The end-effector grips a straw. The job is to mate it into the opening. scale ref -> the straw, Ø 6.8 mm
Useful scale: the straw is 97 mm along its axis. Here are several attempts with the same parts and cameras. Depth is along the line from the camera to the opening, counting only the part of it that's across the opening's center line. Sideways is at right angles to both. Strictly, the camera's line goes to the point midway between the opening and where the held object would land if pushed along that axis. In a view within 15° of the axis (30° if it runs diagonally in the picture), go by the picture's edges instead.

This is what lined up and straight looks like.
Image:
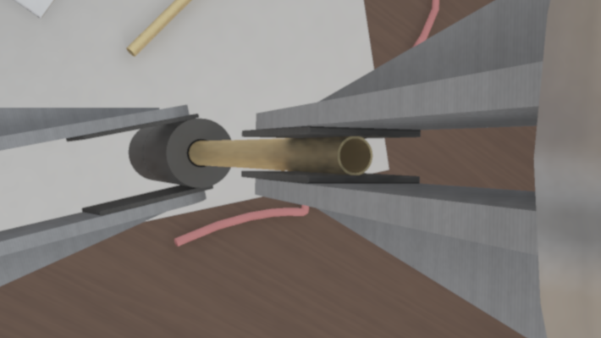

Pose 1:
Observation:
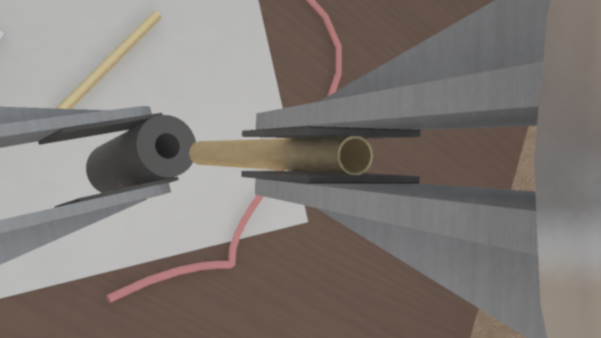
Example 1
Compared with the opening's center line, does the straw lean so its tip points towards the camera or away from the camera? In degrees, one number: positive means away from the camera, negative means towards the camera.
10.7
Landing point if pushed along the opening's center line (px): [166, 166]
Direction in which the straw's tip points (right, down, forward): [-0.43, -0.03, 0.90]

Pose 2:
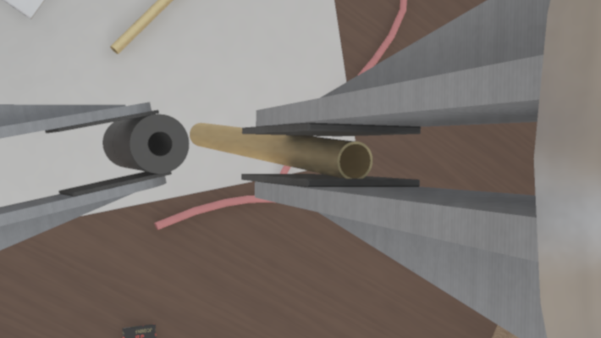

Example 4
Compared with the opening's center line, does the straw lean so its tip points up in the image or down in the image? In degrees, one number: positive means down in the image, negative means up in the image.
-2.9
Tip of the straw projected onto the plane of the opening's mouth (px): [165, 135]
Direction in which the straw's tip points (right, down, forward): [-0.42, -0.10, 0.90]

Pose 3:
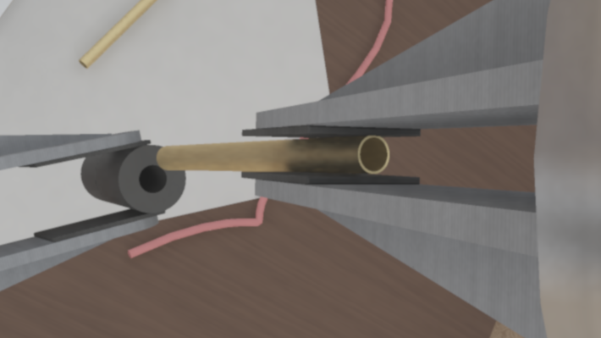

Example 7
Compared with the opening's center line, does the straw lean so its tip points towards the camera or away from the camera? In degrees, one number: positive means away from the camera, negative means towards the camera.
-4.6
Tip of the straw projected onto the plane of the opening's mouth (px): [158, 157]
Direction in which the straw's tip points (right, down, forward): [-0.55, -0.01, 0.84]

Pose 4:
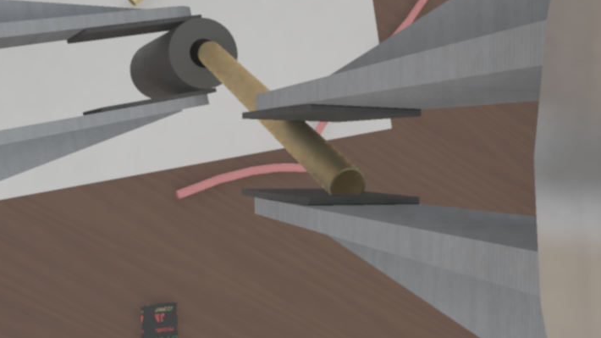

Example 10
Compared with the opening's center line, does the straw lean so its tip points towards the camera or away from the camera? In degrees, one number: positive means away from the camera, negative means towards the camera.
9.3
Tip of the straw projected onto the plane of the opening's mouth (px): [208, 53]
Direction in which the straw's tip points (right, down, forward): [-0.38, -0.37, 0.85]

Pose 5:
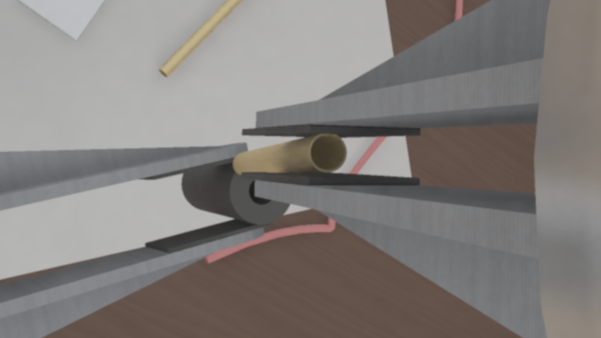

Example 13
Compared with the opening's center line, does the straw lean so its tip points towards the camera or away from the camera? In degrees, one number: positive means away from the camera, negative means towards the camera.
10.6
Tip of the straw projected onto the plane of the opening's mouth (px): [243, 163]
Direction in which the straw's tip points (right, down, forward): [-0.25, 0.00, 0.97]

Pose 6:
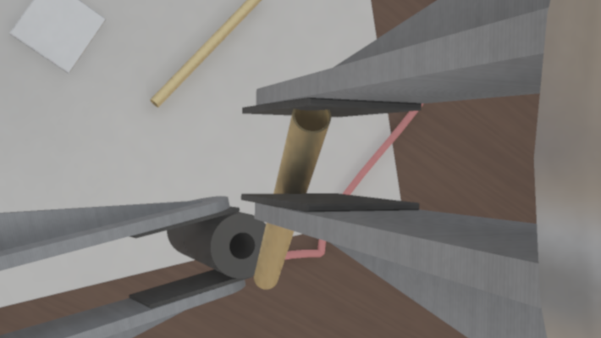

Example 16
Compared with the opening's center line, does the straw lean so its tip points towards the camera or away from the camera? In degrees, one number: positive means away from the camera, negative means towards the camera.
23.9
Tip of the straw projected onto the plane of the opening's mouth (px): [246, 269]
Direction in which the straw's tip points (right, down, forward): [-0.16, 0.40, 0.90]

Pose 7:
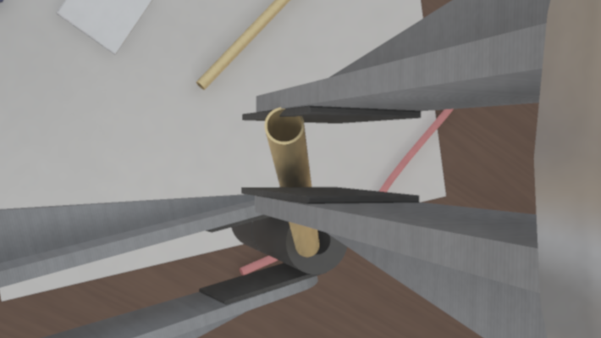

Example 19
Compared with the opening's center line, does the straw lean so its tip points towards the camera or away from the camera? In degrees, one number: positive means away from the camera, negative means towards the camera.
30.2
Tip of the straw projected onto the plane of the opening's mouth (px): [304, 244]
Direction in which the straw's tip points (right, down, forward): [0.01, 0.29, 0.96]
